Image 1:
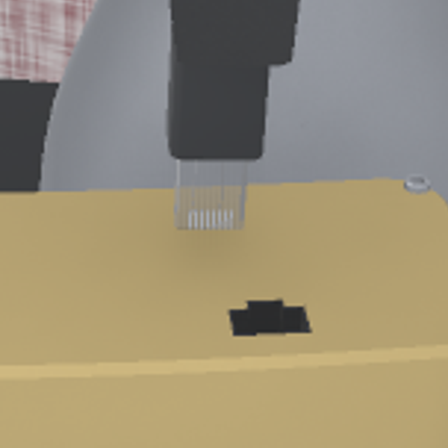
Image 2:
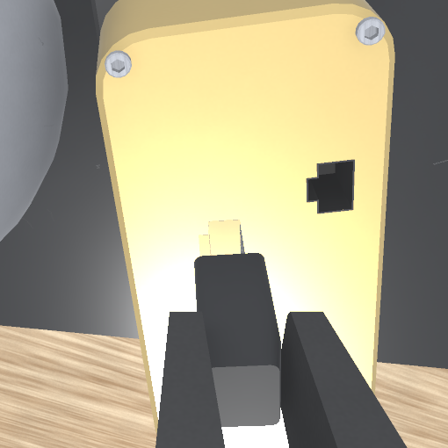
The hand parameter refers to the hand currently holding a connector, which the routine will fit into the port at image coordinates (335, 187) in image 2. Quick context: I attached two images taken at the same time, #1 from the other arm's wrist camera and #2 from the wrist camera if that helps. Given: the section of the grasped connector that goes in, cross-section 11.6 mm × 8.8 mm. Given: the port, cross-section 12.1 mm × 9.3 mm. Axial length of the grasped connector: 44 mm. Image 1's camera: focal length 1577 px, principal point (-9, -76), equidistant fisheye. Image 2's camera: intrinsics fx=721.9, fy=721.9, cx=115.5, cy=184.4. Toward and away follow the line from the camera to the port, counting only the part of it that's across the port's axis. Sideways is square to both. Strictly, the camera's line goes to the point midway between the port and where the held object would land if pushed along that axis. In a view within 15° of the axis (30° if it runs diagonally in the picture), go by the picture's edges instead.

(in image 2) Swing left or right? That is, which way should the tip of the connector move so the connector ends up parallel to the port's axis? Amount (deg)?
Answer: 1.6 degrees left

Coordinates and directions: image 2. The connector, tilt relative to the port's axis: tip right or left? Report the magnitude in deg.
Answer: 1.6 degrees right

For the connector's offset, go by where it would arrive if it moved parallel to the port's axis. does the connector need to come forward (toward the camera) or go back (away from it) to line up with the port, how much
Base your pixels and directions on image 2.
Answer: forward, 2.3 mm

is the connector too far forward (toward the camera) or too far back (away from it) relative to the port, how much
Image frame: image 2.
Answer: too far back, 2.3 mm

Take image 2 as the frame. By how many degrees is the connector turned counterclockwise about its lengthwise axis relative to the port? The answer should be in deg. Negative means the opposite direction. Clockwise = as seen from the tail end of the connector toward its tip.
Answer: -1.8

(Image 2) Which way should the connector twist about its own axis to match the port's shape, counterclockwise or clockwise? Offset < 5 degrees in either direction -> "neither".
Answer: neither

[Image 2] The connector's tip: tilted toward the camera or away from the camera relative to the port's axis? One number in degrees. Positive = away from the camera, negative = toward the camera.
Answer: +2.9

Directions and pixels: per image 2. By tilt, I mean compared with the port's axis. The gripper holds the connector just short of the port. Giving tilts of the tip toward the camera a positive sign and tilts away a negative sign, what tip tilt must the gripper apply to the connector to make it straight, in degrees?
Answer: +2.9°

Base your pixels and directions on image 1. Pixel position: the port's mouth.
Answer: (269, 321)

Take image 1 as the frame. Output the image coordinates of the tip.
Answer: (208, 221)

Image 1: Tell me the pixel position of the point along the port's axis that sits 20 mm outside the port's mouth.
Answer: (275, 216)

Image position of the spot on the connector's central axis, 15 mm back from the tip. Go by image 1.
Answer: (213, 144)

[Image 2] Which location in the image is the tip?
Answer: (224, 242)

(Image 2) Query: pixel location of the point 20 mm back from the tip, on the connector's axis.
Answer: (232, 301)

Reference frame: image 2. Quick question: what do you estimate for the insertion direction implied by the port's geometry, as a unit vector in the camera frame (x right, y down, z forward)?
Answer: [0.02, -0.53, 0.85]

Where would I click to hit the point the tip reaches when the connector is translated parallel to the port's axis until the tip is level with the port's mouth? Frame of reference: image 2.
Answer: (222, 229)

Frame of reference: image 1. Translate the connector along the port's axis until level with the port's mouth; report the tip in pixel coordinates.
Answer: (207, 245)

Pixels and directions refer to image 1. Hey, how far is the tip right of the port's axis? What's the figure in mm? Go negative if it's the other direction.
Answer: -11.1
